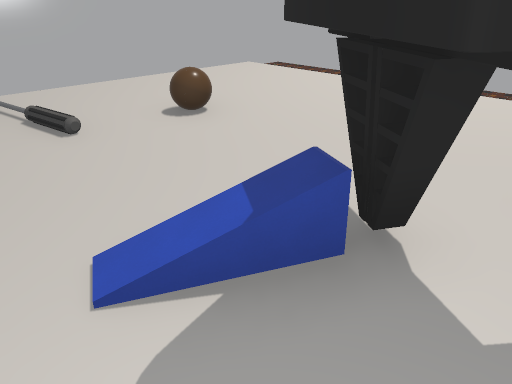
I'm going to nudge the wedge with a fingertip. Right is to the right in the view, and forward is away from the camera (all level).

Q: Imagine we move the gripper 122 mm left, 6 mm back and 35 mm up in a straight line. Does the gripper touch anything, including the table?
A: Yes
